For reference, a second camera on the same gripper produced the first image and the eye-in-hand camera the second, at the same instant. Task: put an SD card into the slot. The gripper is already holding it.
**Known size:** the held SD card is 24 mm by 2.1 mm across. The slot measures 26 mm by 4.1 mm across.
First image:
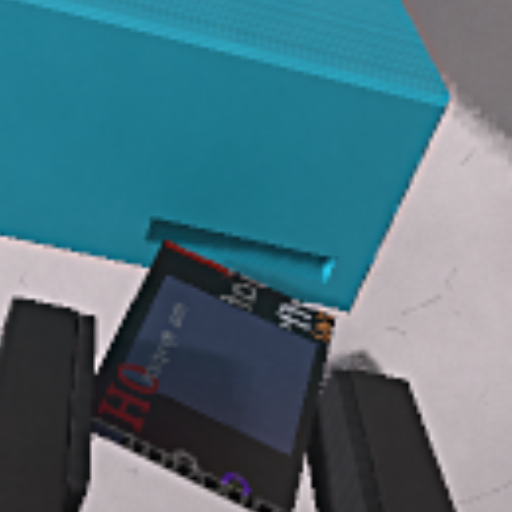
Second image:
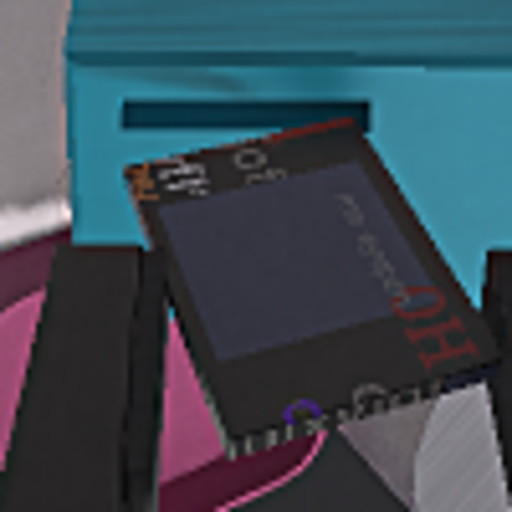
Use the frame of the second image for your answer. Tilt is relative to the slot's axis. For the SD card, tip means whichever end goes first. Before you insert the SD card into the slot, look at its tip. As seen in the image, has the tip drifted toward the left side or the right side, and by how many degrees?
The left side, 19 degrees
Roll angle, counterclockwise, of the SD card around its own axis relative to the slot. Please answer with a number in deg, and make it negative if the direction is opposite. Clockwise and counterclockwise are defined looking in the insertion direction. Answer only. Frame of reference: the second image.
0
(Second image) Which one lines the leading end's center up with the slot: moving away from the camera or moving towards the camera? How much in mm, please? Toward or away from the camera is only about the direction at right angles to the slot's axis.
Away, 0.6 mm
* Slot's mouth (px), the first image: (240, 249)
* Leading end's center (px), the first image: (246, 282)
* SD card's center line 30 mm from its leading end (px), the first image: (184, 454)
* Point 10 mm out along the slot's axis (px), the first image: (247, 302)
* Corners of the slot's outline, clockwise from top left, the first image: (152, 217), (336, 258), (325, 281), (144, 240)
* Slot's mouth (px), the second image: (245, 115)
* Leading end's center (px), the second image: (241, 147)
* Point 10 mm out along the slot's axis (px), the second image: (245, 183)
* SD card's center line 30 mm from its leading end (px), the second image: (362, 388)
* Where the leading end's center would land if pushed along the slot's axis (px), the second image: (241, 110)
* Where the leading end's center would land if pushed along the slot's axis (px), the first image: (242, 254)
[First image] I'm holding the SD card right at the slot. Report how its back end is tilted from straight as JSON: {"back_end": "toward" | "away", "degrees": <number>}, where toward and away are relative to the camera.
{"back_end": "toward", "degrees": 8}
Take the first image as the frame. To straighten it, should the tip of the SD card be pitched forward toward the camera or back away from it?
The tip should be pitched forward toward the camera.
